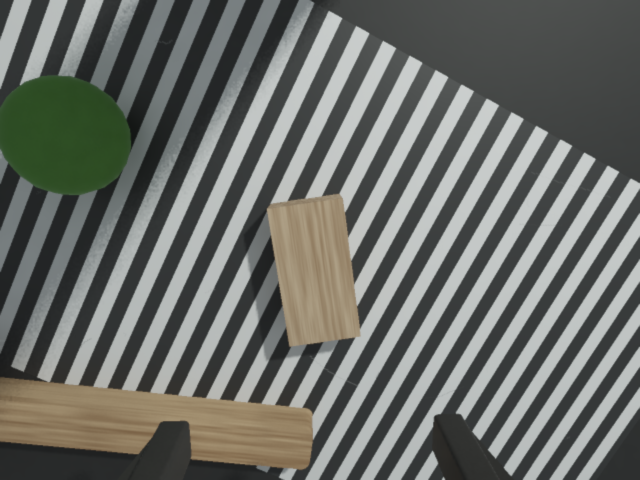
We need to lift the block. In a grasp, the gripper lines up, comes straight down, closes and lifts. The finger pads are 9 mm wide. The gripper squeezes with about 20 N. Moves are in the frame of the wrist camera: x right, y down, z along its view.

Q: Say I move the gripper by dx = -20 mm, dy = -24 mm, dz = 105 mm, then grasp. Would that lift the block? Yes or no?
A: No

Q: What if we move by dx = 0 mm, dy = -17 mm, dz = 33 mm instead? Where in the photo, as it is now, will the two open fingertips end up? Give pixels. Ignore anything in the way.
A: [217, 351] and [409, 346]

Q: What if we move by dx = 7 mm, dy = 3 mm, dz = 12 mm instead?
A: [225, 430] and [444, 424]
